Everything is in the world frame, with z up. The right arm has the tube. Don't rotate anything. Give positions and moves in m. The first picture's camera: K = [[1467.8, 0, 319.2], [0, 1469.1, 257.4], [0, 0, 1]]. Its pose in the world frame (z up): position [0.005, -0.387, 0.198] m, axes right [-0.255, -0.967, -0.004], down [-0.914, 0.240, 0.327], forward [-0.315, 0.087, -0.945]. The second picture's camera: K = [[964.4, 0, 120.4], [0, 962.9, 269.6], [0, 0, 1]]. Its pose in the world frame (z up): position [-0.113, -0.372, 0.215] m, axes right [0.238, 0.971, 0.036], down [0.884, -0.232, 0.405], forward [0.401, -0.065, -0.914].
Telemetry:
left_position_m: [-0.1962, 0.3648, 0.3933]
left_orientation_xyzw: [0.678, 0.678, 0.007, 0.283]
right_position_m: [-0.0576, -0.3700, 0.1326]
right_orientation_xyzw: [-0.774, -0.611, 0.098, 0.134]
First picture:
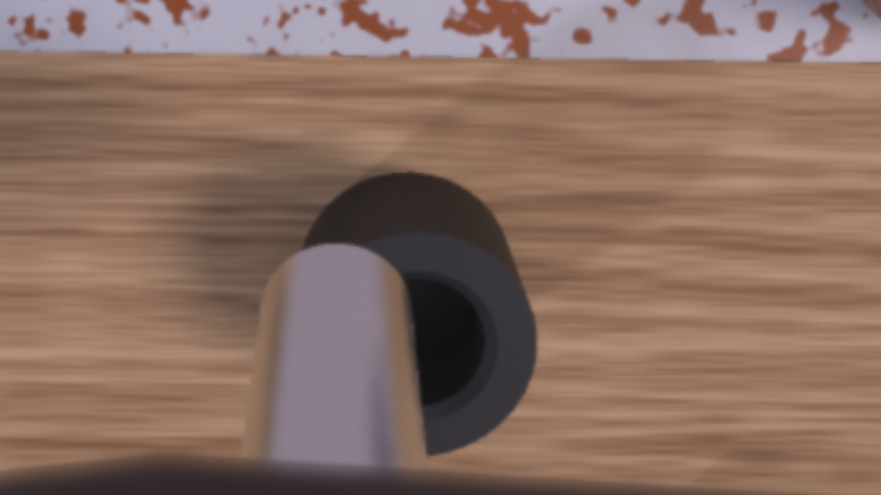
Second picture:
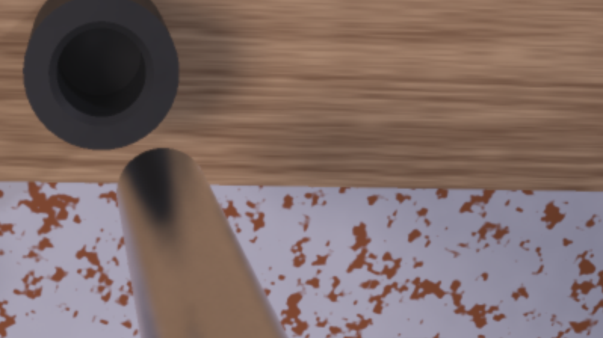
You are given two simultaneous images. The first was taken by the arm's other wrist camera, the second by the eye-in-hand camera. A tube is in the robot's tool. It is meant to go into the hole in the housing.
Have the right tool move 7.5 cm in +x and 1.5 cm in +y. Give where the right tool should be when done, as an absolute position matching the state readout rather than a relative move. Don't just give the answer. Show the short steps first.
Now at [-0.0576, -0.3700, 0.1326]
Move by [0.0750, 0.0150, 0.0000]
x: -0.0576 + 0.0750 = 0.0174
y: -0.3700 + 0.0150 = -0.3550
z: 0.1326 + 0.0000 = 0.1326
So: [0.0174, -0.3550, 0.1326]
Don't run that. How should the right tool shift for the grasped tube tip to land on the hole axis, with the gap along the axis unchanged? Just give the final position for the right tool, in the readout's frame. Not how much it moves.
[-0.0755, -0.3765, 0.1326]
